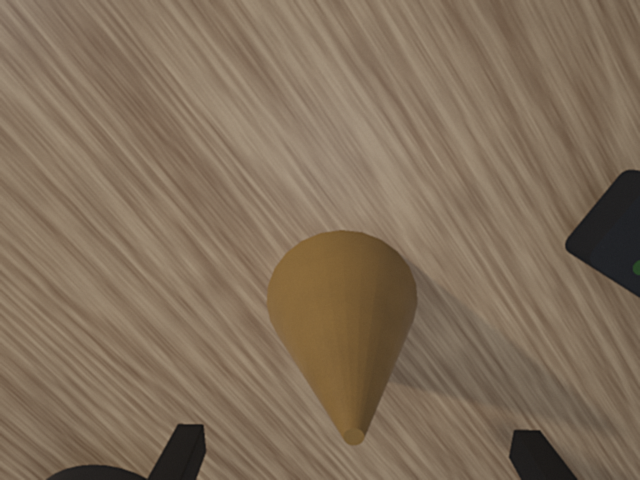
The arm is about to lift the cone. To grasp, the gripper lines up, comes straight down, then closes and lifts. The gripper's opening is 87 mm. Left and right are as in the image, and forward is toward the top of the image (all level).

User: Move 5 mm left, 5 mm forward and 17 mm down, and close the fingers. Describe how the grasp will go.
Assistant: It's held firmly, and lifts cleanly.
